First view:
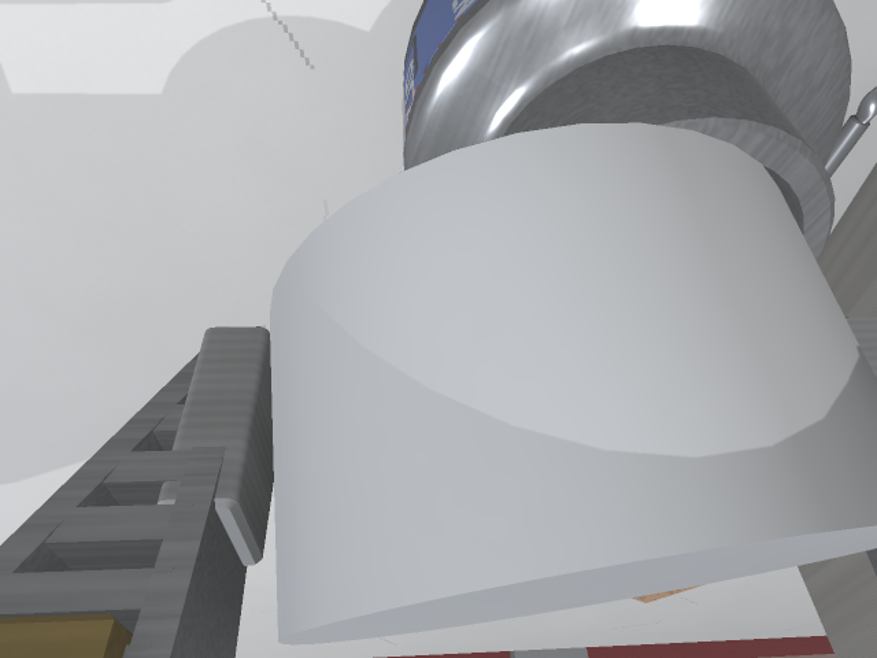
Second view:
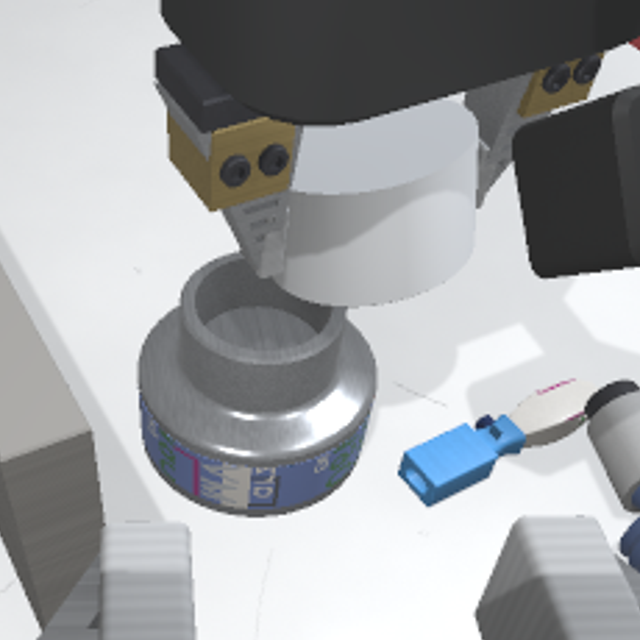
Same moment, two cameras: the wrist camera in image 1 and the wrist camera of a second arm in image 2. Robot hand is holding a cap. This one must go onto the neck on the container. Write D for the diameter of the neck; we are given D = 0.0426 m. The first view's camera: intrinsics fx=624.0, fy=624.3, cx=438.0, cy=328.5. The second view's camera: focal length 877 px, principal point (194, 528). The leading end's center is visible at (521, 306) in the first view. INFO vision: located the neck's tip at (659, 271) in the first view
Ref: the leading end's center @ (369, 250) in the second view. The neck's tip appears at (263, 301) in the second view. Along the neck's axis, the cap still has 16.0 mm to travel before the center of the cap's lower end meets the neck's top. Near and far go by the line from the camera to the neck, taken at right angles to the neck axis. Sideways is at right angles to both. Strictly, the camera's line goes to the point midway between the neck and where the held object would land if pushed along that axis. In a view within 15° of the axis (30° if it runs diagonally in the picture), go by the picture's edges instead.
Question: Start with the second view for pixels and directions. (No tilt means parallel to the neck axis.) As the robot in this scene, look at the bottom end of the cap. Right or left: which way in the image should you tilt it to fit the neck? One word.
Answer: left
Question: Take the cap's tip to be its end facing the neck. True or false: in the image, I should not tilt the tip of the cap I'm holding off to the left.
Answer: False
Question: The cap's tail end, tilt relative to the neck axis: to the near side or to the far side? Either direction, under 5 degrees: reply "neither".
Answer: Far side
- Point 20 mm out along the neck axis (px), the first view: (711, 398)
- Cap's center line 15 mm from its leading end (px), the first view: (557, 454)
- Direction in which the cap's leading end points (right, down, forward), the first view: [-0.15, -0.88, 0.46]
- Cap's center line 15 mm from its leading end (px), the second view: (365, 190)
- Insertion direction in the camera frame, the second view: [-0.01, 0.56, 0.83]
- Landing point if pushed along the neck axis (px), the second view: (358, 302)
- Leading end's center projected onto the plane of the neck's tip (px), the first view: (503, 205)
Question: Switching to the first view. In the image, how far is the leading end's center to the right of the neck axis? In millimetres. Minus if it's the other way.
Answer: -15
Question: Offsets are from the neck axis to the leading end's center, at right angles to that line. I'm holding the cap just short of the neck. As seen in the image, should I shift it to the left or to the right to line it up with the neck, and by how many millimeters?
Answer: To the right, 15 mm
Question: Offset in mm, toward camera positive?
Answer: 19 mm
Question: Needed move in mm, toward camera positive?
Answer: -19 mm
